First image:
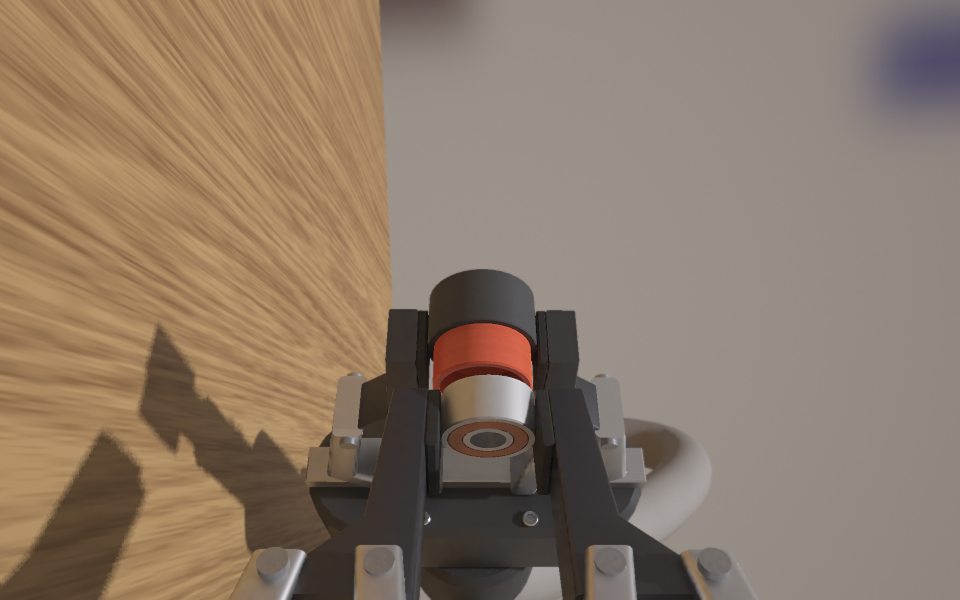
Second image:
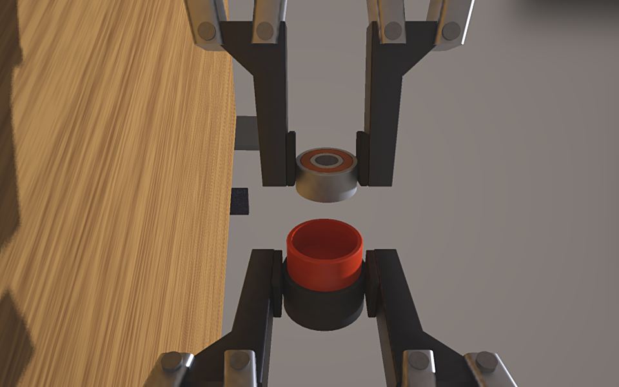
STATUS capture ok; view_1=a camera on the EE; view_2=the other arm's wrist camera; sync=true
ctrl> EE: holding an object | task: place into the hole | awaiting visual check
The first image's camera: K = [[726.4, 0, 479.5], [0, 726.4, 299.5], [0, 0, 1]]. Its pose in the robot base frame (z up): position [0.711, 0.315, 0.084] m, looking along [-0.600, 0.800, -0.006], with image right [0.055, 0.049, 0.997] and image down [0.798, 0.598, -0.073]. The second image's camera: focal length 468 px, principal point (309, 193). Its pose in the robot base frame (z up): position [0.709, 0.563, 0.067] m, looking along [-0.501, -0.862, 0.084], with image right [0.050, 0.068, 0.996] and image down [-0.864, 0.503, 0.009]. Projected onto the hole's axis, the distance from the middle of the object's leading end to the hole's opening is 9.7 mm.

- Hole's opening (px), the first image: (482, 389)
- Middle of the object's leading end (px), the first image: (487, 398)
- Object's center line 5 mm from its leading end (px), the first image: (487, 421)
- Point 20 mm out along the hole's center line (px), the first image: (483, 475)
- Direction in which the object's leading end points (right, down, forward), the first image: [0.00, -0.80, 0.60]
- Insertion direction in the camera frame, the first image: [-0.01, -0.80, 0.60]
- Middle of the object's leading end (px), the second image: (326, 186)
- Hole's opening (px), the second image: (324, 238)
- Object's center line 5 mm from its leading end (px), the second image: (326, 172)
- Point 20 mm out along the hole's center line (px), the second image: (325, 177)
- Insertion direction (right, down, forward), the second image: [0.00, 0.86, 0.50]
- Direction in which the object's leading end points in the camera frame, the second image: [0.00, 0.86, 0.51]
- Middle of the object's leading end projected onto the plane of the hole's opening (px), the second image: (325, 213)
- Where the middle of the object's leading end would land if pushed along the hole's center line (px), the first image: (487, 356)
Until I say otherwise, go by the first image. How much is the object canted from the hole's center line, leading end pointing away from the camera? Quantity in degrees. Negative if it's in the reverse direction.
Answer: 0
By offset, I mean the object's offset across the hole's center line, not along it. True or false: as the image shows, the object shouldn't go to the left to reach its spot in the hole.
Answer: False
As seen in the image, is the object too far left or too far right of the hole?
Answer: Too far right
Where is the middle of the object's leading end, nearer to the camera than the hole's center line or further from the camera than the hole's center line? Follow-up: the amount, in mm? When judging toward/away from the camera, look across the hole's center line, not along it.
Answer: Nearer, 13 mm
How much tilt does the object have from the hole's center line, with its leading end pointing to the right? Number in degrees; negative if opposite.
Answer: 0
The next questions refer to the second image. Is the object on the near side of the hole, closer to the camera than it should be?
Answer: No
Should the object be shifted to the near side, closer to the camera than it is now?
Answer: Yes
